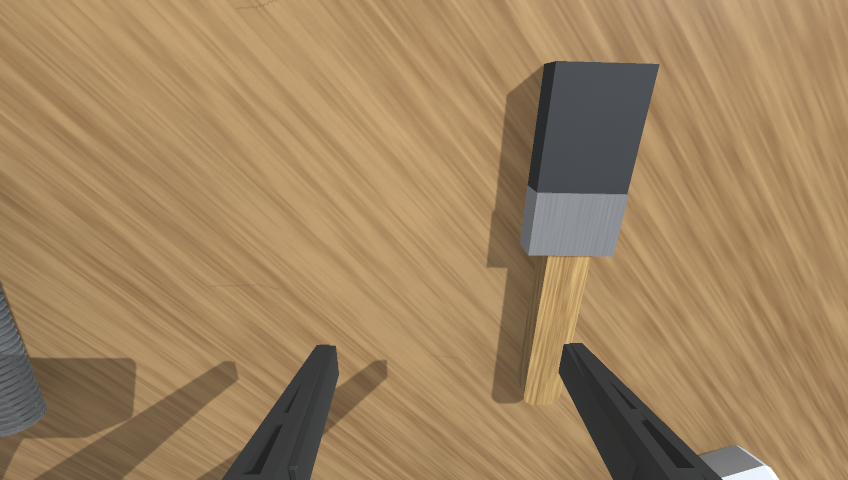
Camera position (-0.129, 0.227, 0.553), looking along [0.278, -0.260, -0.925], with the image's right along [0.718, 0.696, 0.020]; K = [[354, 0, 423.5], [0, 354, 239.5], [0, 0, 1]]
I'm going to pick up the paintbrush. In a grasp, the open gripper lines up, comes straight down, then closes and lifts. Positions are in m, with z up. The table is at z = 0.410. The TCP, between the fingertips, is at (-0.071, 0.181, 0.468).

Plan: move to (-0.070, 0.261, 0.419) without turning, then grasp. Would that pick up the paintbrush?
Yes.
